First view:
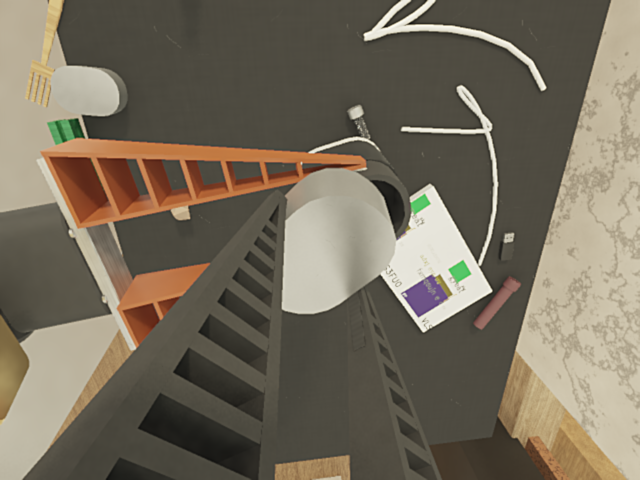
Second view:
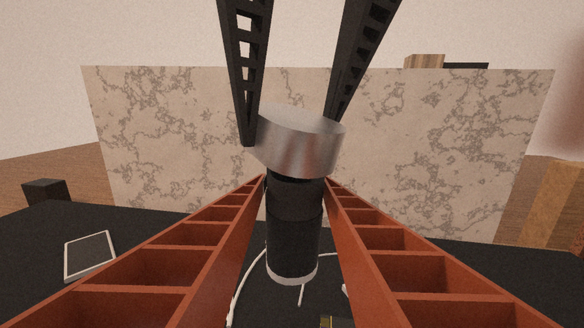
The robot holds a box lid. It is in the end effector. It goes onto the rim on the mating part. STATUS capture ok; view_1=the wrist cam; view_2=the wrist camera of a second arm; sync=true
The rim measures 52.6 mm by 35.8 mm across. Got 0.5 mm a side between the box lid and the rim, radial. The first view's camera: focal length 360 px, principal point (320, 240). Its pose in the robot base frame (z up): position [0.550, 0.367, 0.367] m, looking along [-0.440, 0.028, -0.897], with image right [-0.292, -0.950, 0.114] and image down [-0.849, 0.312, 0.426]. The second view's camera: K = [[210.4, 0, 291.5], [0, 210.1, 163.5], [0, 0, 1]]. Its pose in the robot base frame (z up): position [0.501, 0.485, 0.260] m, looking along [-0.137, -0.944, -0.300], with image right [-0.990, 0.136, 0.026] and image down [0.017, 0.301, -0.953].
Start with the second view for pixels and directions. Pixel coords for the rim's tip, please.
(293, 167)
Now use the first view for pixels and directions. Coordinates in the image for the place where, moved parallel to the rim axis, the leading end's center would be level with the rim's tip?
(318, 214)
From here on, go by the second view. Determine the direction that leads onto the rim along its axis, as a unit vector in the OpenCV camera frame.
[-0.03, 0.93, 0.38]
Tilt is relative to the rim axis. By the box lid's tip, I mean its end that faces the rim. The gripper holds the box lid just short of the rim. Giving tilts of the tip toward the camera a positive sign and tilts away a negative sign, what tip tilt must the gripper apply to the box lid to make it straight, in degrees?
+2.9°
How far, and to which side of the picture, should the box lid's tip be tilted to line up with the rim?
8.4° to the right
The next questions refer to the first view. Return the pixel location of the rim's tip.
(354, 218)
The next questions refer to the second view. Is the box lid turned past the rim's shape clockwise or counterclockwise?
counterclockwise
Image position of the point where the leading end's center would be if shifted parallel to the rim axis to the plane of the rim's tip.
(286, 177)
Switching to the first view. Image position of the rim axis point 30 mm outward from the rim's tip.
(364, 248)
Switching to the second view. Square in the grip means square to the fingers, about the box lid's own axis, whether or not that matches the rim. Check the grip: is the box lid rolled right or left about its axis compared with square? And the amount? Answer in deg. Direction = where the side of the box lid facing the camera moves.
6.3 degrees right
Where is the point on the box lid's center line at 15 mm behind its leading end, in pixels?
(291, 127)
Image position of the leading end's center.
(286, 152)
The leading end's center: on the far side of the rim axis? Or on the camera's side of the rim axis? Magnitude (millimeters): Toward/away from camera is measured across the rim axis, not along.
16 mm to the camera's side
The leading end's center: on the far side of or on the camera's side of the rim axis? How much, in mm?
16 mm to the camera's side
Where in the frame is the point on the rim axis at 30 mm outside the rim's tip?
(295, 122)
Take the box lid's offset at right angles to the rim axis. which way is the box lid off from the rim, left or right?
left
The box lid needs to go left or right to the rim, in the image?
Right
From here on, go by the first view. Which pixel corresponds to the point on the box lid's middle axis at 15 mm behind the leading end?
(319, 250)
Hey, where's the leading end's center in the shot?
(319, 229)
